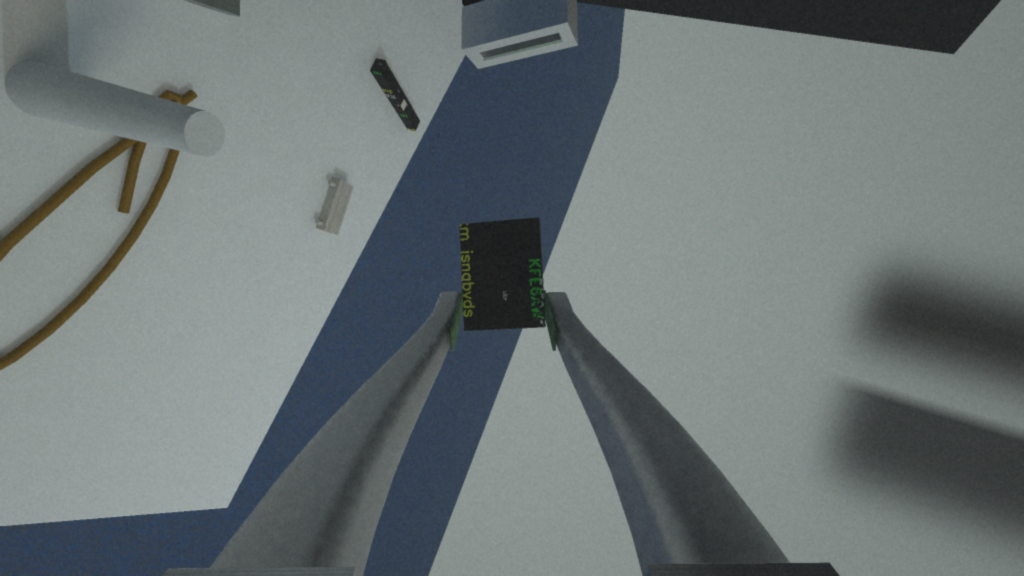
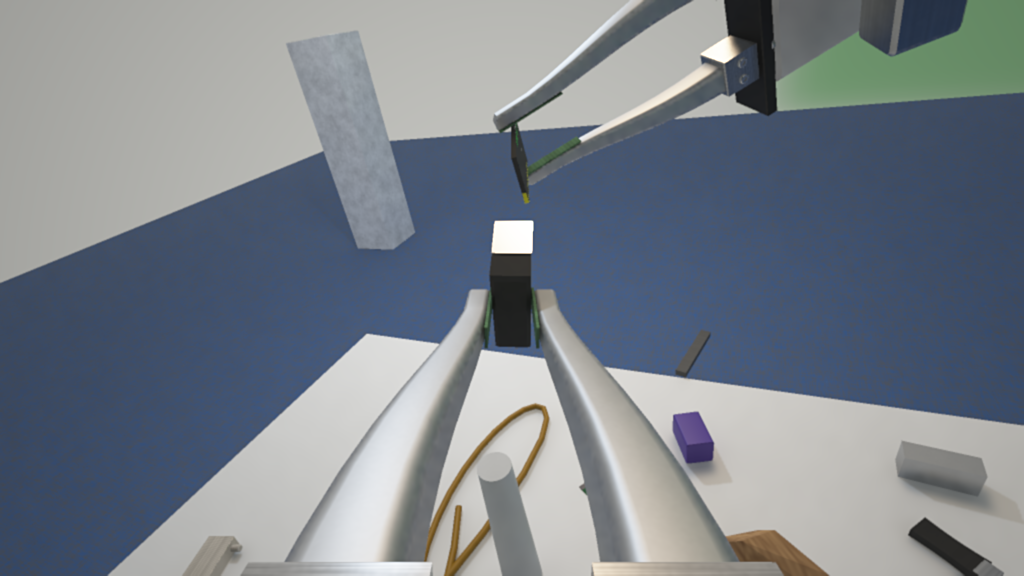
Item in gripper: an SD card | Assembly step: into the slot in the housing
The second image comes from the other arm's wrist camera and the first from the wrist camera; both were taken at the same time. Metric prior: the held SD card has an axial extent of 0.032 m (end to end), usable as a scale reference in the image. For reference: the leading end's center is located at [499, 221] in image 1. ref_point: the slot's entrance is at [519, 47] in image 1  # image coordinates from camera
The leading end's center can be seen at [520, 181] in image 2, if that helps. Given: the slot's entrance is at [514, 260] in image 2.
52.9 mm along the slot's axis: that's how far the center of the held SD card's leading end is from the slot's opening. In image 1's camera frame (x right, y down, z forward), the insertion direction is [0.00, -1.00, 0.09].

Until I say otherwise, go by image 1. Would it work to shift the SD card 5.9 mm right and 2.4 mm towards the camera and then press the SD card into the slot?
Not yet. Swing the SD card's tail end 2.9° left and 2.1° towards the camera, pivoting on its leading end. Twist it 12.7° counterclockwise, as seen from its tail end. Then make that move, and guide it straight in.
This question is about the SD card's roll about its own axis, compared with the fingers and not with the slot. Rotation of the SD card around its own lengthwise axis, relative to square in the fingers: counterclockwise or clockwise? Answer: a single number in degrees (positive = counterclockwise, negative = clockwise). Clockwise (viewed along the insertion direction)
10.7
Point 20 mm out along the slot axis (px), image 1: [519, 111]
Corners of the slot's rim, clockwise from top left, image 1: [478, 53], [557, 34], [561, 41], [483, 59]
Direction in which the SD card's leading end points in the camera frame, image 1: [-0.05, -1.00, 0.06]
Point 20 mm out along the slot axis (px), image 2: [517, 221]
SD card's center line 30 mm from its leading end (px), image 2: [519, 141]
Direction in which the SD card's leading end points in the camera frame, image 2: [0.01, 0.77, -0.64]
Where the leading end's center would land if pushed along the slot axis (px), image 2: [515, 273]
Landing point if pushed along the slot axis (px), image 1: [499, 52]
